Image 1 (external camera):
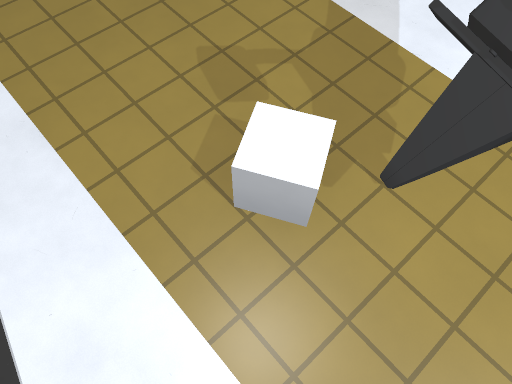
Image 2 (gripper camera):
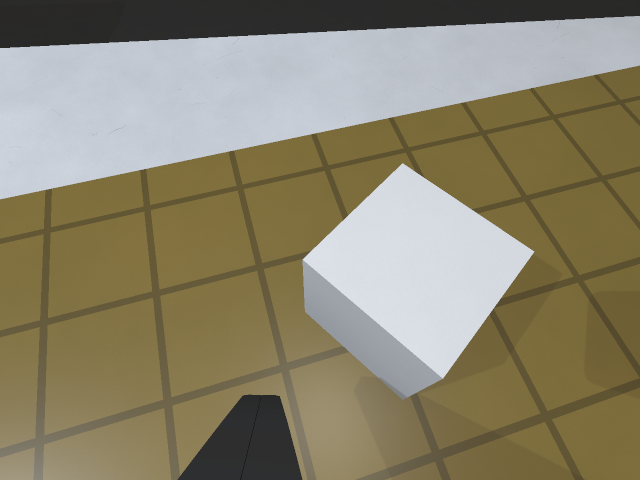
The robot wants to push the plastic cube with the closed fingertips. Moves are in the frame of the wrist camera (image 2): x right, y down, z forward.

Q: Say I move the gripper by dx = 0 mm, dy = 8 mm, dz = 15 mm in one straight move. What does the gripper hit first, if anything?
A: Nothing
